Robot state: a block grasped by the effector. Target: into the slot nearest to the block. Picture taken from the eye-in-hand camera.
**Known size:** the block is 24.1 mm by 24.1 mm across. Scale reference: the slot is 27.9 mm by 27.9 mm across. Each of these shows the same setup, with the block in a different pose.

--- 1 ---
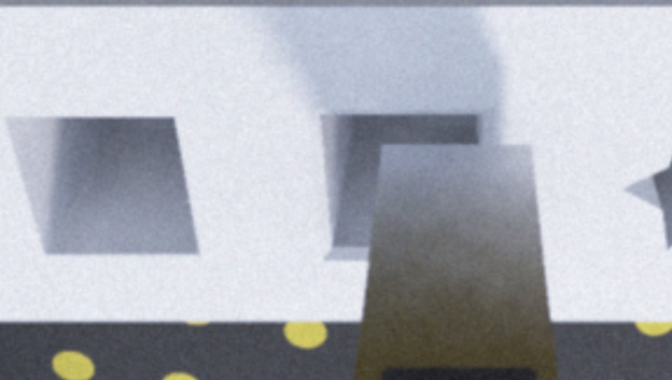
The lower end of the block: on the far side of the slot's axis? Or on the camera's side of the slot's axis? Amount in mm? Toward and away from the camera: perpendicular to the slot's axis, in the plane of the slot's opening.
3.2 mm to the camera's side
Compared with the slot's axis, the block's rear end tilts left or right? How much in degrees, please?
0°
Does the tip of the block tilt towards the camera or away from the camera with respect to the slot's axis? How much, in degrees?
0°
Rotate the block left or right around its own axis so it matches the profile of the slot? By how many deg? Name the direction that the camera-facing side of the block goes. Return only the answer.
0°
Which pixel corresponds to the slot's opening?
(403, 189)
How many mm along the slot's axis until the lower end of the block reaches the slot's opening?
9.9 mm

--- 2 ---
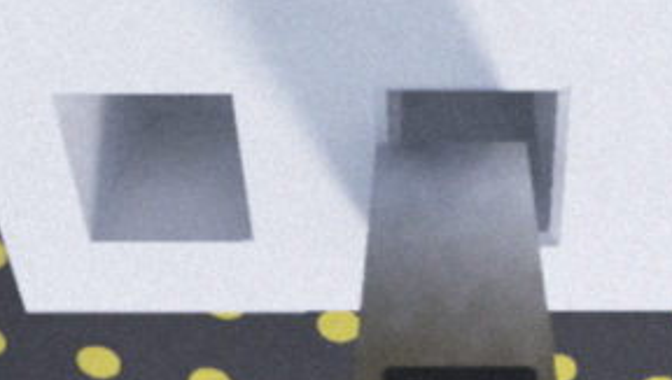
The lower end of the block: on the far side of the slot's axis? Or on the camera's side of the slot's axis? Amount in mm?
4.5 mm to the far side
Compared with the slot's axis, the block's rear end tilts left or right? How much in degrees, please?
1° right
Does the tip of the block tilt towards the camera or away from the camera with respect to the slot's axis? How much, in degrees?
0°
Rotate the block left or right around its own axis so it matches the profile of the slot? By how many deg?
0°
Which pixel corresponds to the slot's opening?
(471, 170)
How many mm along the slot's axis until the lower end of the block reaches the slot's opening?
3.5 mm

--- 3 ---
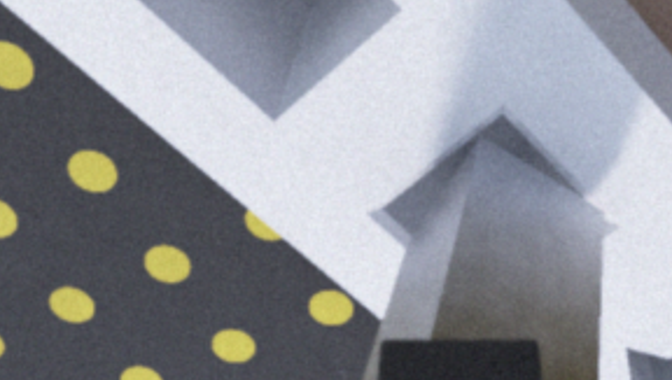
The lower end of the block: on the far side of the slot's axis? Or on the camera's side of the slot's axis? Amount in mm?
1.7 mm to the camera's side
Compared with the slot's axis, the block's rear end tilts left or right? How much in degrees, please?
7° left
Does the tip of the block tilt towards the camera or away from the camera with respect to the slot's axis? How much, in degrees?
3° away
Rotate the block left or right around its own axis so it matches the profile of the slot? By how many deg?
17° right
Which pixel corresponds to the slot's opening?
(493, 220)
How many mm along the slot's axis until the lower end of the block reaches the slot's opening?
4.1 mm

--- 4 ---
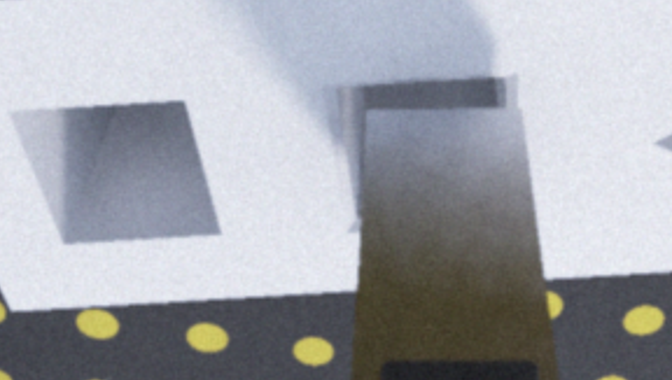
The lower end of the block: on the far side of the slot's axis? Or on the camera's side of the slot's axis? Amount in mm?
3.2 mm to the camera's side
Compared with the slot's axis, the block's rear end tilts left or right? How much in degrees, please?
0°
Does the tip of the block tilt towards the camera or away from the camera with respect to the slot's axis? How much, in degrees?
0°
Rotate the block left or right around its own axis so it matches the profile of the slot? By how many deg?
3° left
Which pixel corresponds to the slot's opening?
(426, 157)
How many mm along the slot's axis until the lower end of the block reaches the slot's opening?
8.0 mm

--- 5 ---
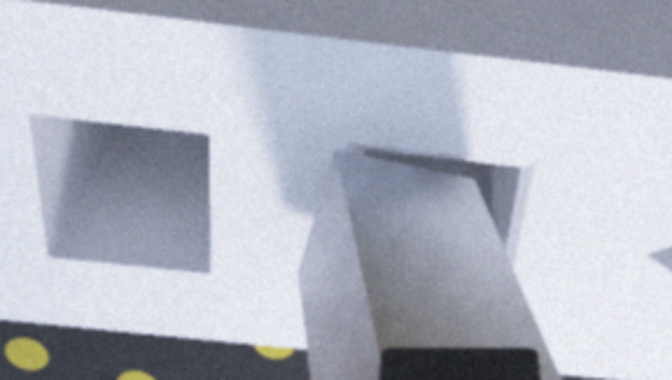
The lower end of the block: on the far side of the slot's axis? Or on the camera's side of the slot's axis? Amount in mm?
3.9 mm to the camera's side
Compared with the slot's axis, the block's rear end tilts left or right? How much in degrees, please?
11° right
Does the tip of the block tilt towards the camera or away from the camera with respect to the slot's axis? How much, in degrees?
3° away
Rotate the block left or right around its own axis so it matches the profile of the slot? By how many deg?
12° left
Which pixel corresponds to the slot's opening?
(430, 231)
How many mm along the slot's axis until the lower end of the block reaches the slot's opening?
5.0 mm

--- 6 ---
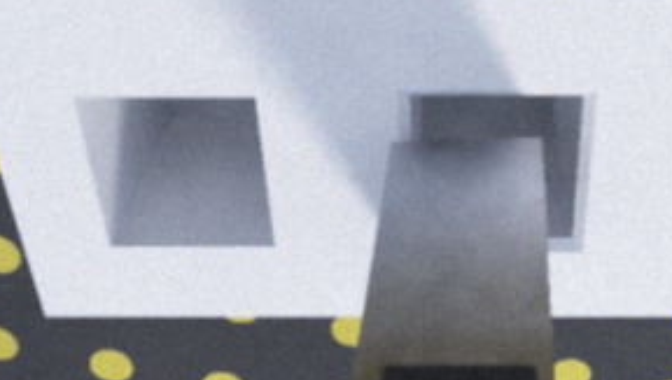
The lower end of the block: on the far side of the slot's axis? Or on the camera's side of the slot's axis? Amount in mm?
3.6 mm to the far side
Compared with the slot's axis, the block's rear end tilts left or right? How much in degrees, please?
2° left
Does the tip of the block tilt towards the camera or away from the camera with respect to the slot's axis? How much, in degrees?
1° towards
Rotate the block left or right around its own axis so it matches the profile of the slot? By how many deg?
3° right
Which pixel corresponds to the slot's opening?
(495, 175)
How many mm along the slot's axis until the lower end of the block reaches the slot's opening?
1.9 mm

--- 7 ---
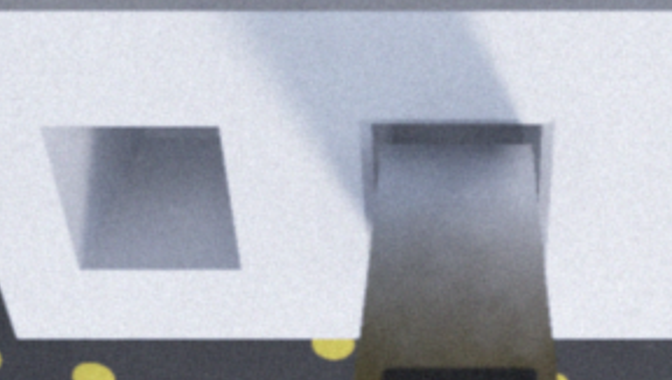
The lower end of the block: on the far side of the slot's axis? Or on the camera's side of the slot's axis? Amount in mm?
0.0 mm
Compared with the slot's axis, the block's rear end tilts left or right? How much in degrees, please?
0°
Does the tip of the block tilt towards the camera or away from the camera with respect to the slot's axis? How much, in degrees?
0°
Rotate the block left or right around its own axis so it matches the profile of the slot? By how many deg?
0°
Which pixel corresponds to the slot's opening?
(457, 202)
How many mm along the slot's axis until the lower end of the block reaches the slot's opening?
1.5 mm
